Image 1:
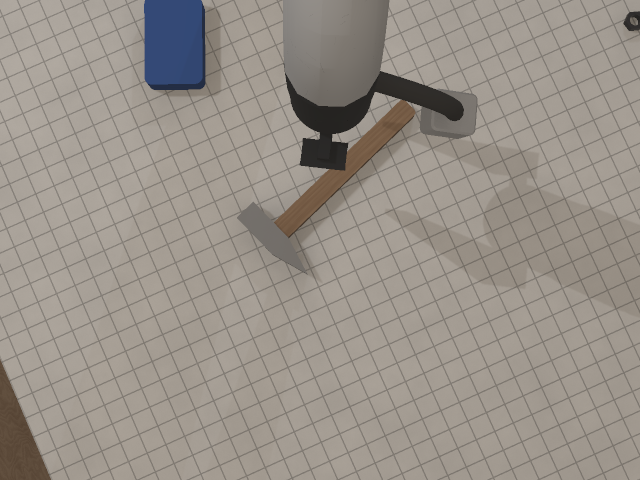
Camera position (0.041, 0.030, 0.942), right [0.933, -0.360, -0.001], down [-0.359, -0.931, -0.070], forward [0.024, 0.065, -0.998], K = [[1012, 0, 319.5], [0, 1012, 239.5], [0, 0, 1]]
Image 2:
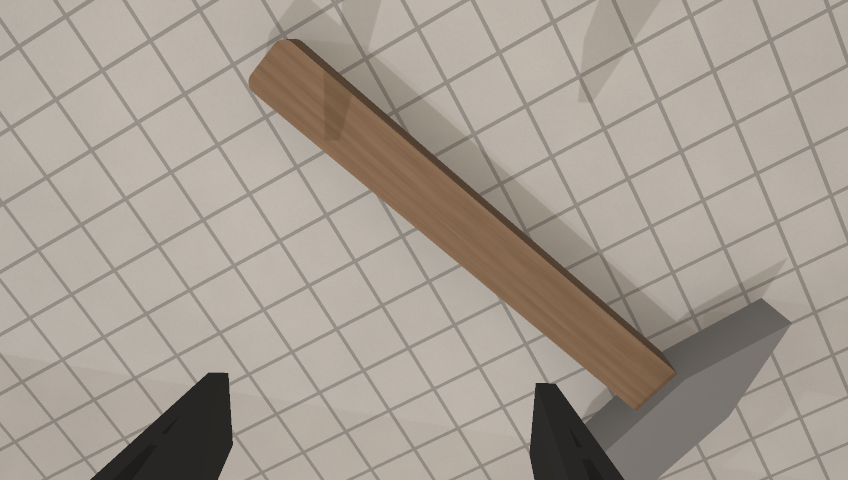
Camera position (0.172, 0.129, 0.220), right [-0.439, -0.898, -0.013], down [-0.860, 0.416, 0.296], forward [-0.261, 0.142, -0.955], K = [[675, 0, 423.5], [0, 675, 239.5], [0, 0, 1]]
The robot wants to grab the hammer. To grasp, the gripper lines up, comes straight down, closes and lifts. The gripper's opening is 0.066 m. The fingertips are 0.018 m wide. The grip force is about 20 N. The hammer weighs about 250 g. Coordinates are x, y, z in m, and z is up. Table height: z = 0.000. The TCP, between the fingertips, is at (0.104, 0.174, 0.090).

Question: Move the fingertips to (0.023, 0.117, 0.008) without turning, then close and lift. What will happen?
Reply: It's held firmly, and lifts cleanly.

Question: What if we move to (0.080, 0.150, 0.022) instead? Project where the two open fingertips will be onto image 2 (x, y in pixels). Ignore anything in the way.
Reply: (394, 328) and (601, 335)

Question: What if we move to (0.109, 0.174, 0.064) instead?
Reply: (250, 338) and (510, 346)
